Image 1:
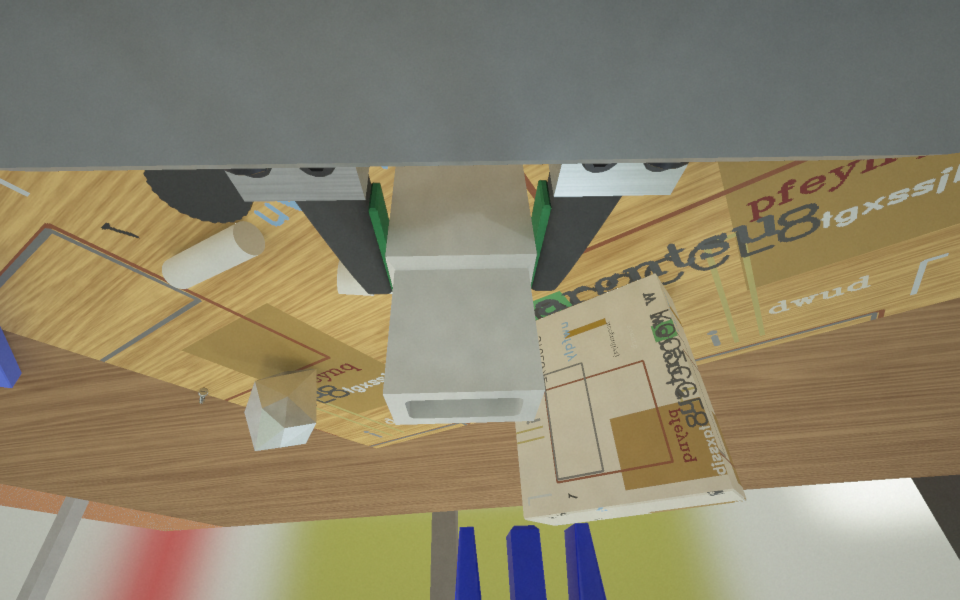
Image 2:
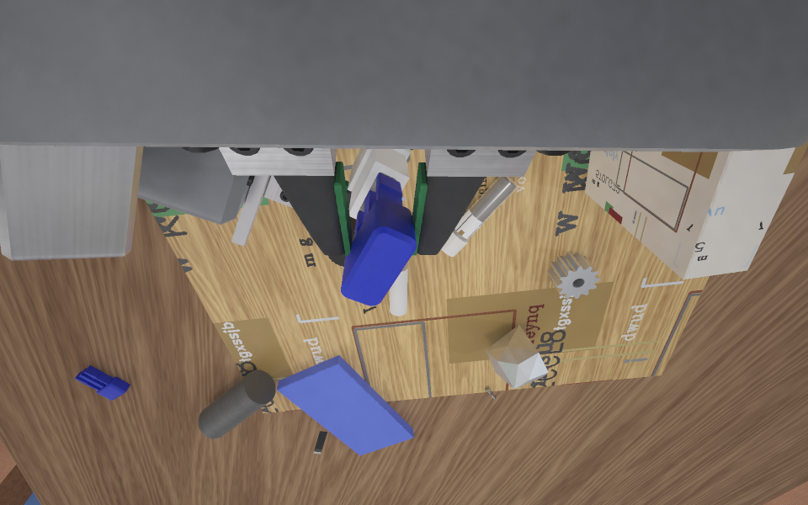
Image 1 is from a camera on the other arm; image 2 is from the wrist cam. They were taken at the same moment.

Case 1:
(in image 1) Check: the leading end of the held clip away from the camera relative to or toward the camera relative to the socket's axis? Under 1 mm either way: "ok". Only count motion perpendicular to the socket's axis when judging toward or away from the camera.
Toward
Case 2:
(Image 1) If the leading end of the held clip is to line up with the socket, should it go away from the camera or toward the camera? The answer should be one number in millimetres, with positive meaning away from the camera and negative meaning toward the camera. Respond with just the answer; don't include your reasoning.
3
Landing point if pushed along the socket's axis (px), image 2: [378, 177]
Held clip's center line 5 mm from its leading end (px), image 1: [525, 576]
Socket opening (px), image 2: [377, 197]
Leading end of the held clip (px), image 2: [378, 198]
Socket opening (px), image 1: [464, 408]
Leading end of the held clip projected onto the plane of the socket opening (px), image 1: [510, 399]
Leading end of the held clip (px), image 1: [521, 528]
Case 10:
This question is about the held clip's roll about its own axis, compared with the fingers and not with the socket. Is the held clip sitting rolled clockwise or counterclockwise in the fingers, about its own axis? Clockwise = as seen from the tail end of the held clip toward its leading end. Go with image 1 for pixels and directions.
Clockwise
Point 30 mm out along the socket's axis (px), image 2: [377, 242]
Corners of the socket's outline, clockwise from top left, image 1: [403, 400], [524, 397], [519, 415], [409, 418]
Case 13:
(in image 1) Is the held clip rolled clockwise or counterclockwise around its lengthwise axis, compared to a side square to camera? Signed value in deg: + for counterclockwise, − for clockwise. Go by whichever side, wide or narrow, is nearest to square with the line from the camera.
-6.4
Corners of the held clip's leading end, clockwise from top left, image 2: [379, 172], [400, 182], [377, 223], [356, 214]
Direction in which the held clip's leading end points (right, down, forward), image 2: [-0.04, -0.56, 0.83]
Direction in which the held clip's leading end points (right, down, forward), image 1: [-0.03, -0.82, 0.57]
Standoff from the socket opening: 17 mm
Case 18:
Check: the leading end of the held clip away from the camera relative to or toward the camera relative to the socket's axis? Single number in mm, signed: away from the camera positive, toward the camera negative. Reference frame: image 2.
-7
